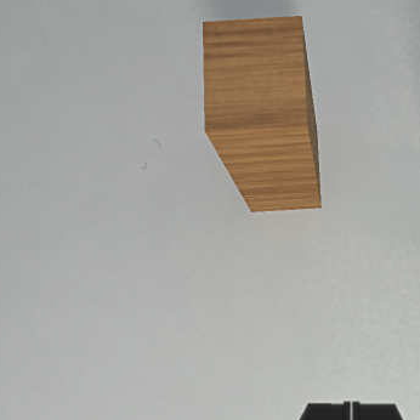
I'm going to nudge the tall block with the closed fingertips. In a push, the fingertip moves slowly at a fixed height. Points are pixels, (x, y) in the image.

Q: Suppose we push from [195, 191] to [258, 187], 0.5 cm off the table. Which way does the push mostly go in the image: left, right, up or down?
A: right

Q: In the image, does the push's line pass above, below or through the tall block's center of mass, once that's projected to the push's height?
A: Below it

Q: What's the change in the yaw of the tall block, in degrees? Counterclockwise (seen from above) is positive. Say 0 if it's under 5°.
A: 28
